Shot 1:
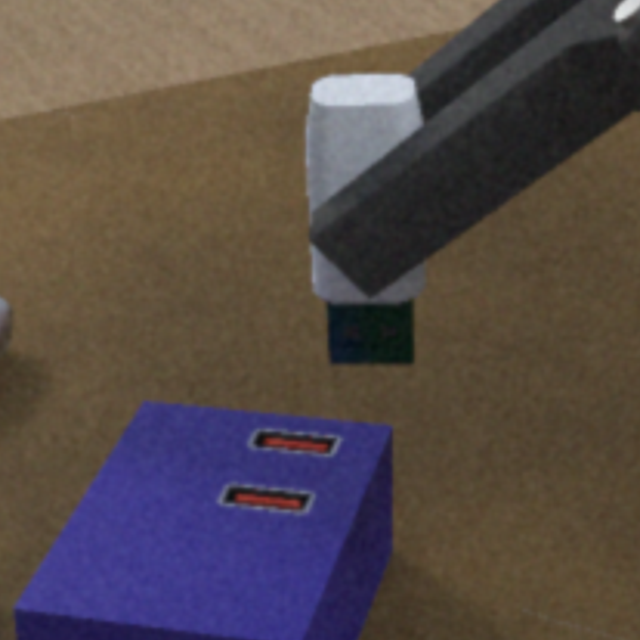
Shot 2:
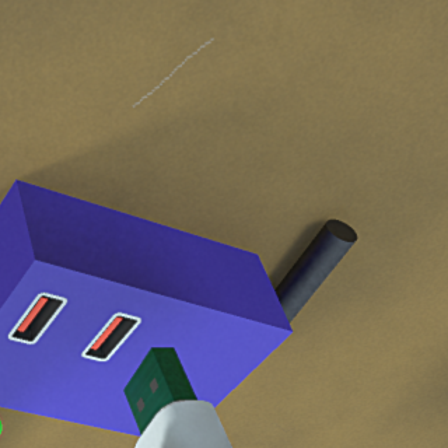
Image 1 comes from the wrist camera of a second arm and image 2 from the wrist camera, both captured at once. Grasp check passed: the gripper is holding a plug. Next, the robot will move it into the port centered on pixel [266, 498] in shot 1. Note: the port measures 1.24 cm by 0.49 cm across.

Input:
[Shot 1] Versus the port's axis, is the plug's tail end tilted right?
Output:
no
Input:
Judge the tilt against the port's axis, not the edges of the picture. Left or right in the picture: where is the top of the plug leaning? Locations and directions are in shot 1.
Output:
Left
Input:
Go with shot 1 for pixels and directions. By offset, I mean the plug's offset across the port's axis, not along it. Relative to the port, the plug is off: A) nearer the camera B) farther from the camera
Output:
B
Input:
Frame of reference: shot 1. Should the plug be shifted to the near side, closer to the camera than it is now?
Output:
Yes
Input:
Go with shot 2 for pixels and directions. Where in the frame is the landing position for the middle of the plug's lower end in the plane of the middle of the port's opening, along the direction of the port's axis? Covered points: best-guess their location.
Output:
(120, 280)
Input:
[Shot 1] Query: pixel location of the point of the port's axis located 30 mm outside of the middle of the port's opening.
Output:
(259, 314)
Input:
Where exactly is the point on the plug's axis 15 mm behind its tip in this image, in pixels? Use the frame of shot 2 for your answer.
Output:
(178, 441)
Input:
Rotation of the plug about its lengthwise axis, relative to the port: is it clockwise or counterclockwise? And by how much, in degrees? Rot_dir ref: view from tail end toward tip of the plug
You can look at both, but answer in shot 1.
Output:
counterclockwise, 10 degrees
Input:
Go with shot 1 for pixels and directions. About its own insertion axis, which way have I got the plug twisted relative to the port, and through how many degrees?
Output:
Counterclockwise, through 10 degrees.
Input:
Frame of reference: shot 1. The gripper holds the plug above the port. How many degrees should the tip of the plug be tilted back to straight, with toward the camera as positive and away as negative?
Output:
+6°
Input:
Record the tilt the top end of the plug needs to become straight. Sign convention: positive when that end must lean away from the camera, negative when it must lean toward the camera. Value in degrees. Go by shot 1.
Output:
6°
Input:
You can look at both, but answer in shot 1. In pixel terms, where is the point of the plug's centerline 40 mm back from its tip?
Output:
(363, 103)
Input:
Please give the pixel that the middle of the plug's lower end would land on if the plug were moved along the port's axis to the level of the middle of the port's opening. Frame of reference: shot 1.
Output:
(372, 484)
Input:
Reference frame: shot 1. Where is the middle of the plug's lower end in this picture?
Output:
(372, 356)
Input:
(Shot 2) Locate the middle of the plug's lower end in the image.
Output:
(147, 368)
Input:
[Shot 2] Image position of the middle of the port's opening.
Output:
(110, 337)
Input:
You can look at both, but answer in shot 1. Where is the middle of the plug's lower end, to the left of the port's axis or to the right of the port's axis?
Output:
right
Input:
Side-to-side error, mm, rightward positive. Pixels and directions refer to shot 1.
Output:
15.7 mm
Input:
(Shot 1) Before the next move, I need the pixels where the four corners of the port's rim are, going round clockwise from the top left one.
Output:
(230, 485), (311, 494), (303, 512), (221, 502)
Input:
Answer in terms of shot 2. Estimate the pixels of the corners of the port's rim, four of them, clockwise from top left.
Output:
(117, 314), (138, 320), (104, 359), (84, 354)
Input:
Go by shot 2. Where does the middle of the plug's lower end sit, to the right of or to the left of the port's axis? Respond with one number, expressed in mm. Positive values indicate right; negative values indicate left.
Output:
4.8
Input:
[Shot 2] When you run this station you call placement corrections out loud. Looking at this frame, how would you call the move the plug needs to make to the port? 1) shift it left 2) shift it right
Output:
1
